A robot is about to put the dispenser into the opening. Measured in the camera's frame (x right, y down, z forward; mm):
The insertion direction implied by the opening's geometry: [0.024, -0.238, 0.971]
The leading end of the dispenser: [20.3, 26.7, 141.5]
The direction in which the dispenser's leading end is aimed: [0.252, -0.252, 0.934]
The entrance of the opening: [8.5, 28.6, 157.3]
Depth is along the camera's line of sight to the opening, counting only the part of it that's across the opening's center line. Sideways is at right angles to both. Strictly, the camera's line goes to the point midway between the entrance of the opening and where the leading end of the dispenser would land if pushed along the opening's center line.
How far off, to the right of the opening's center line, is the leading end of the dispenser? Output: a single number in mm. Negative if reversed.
13
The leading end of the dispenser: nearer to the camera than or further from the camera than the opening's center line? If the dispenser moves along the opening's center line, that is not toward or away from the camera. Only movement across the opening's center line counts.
nearer
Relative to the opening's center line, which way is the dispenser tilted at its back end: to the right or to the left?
left
